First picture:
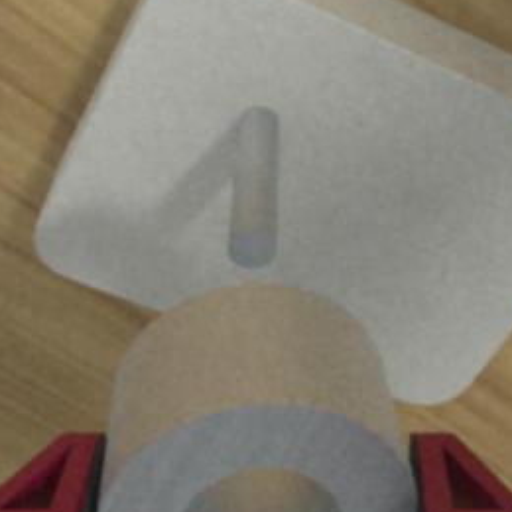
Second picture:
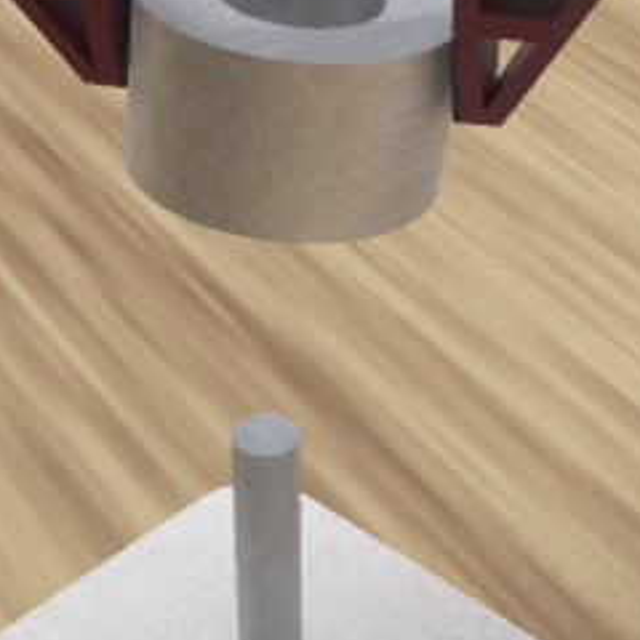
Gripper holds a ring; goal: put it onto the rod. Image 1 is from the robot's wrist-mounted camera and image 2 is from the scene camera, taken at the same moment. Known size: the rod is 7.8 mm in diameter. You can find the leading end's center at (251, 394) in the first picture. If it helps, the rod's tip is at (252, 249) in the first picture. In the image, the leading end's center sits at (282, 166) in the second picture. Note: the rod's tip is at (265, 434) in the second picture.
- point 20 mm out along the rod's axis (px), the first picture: (247, 346)
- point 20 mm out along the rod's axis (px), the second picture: (261, 287)
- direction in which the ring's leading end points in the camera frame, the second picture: [-0.10, 0.85, 0.51]
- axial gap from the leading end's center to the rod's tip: 32.5 mm
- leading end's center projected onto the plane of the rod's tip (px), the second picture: (286, 410)
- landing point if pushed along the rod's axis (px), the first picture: (258, 225)

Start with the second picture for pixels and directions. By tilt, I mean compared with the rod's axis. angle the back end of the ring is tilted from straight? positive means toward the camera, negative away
-3.5°

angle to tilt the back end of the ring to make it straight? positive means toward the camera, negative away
+3.5°

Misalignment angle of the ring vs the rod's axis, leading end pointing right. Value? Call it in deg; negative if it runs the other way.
-6.2

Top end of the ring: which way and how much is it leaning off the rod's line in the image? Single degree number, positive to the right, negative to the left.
6.2°

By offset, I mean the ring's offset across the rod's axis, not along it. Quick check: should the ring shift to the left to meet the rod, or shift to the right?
It should shift to the left.

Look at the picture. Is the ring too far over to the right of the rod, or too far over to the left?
right

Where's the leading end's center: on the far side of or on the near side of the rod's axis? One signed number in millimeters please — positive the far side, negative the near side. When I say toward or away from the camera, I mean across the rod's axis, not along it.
+4.1

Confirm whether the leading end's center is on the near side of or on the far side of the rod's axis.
far side

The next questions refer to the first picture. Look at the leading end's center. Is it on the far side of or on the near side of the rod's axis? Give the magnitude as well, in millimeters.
4.8 mm to the near side

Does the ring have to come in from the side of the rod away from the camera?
No
